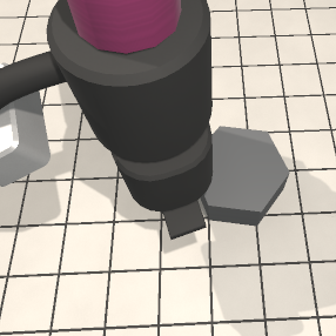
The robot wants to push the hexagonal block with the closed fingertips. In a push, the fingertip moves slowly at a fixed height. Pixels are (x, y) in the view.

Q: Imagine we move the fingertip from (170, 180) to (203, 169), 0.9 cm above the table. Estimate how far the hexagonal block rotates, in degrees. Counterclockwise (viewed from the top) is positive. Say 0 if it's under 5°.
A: -9
